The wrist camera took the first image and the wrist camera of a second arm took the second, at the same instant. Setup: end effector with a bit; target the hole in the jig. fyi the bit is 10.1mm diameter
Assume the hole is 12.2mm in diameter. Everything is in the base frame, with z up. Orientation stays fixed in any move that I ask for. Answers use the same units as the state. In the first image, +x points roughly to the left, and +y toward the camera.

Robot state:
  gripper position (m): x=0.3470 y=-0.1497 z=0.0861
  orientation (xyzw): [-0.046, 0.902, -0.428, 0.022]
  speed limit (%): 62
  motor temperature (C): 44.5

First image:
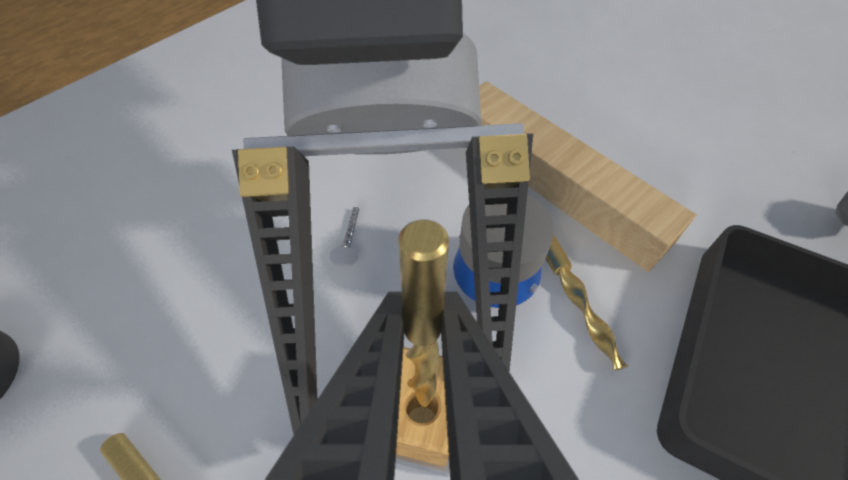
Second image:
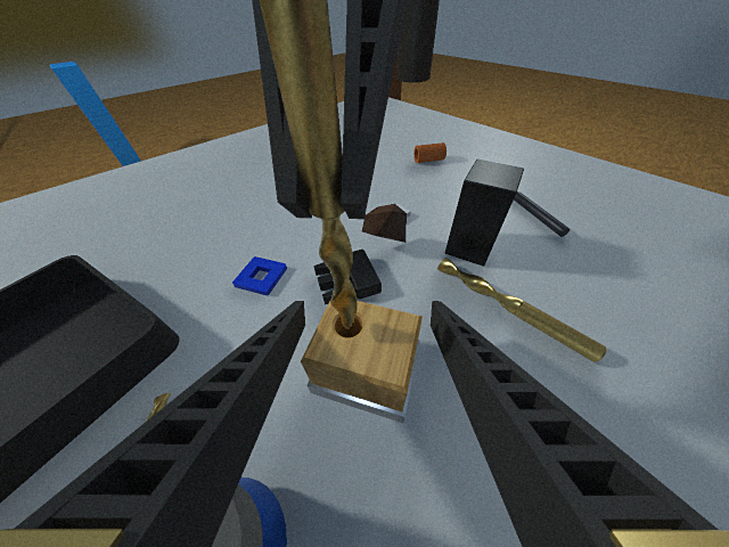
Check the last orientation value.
[-0.046, 0.902, -0.428, 0.022]
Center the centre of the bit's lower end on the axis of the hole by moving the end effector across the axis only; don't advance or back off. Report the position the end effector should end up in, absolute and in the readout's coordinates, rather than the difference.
x=0.3468 y=-0.1475 z=0.0861
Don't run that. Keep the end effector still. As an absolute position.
x=0.3470 y=-0.1497 z=0.0861
